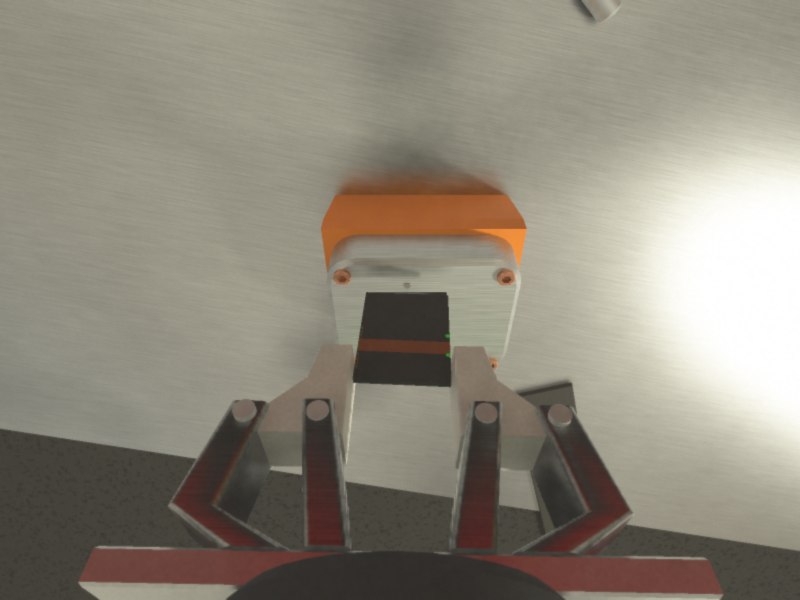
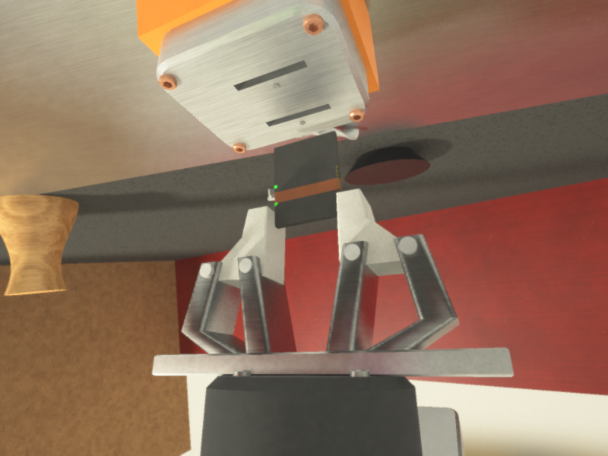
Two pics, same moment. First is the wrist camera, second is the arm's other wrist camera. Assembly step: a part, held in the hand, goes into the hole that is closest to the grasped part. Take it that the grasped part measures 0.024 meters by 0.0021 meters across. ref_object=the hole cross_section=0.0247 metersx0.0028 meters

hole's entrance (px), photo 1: [407, 295]
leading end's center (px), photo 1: [406, 295]
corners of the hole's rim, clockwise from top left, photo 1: [367, 291], [447, 292], [446, 298], [367, 298]
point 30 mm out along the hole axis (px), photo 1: [406, 370]
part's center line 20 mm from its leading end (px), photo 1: [404, 346]
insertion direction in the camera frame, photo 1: [0.02, -0.67, 0.74]
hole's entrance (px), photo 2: [297, 115]
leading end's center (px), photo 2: [304, 140]
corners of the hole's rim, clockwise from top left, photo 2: [265, 122], [328, 103], [331, 108], [269, 126]
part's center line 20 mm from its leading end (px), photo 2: [306, 189]
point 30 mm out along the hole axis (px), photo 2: [297, 191]
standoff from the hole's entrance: 0.7 cm
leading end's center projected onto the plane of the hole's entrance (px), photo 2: [304, 125]
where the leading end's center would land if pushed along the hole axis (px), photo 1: [407, 280]

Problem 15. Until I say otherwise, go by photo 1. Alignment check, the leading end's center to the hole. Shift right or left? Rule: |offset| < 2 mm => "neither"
neither

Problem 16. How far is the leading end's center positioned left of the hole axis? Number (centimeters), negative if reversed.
0.0

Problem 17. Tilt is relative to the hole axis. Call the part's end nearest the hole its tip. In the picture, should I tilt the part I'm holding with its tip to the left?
Yes

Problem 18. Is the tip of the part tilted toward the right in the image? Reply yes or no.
yes

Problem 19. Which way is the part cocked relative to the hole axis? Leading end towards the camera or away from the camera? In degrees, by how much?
0°

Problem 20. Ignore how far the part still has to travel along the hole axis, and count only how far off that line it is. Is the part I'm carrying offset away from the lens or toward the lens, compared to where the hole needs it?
It's offset toward the lens.

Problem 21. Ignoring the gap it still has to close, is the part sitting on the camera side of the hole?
Yes

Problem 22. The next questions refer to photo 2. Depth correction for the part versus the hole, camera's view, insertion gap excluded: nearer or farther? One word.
nearer
